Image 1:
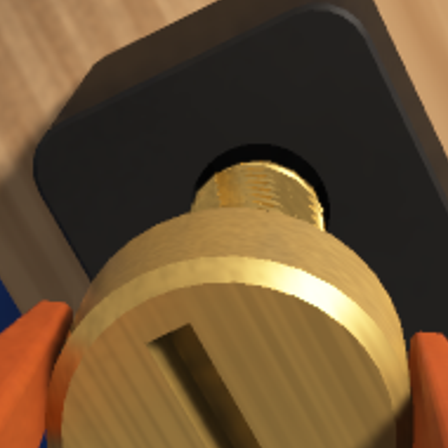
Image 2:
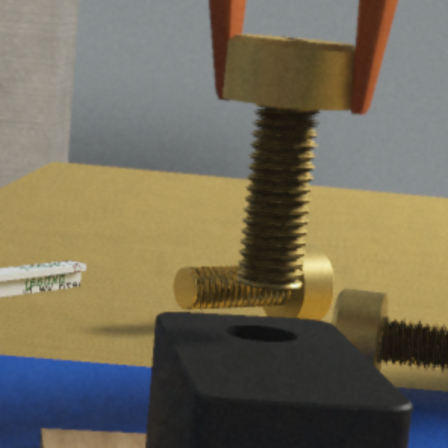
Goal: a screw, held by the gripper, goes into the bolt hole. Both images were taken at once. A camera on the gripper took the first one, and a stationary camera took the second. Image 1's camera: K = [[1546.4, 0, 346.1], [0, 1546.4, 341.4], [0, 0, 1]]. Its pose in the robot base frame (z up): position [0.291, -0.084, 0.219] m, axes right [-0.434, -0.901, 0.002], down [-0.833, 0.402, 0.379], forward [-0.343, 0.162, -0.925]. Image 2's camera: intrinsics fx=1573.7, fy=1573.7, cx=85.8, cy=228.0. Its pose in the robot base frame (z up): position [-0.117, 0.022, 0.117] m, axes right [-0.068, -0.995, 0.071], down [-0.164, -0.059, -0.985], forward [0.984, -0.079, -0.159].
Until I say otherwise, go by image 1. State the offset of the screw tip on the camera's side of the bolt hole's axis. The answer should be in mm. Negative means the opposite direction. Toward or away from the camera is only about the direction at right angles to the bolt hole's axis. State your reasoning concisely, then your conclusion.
Image 1: tip at (257, 225), bolt hole at (260, 211)
Image 2: tip at (268, 283), bolt hole at (260, 333)
Let g be the gap along the axis, d the offset away from image 1's camera, and s the offset to the right in image 1
s ≈ -0.1 mm
In image 1 it looks 1.6 mm out along the axis: 0.3 g + 0.95 d = 1.6
In image 2 it looks 11.8 mm out along the axis: 0.98 g - 0.2 d - 0.09 s = 11.8
Solving: g = 11.6 mm, d = -2.0 mm
Answer: +2.0
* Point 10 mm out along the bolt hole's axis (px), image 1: (255, 237)
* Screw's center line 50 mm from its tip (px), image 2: (291, 73)
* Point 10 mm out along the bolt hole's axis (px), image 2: (264, 292)
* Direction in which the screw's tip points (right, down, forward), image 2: [-0.09, 0.98, 0.16]
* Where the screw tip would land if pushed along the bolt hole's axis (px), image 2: (264, 332)
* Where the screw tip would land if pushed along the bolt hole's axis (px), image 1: (262, 195)
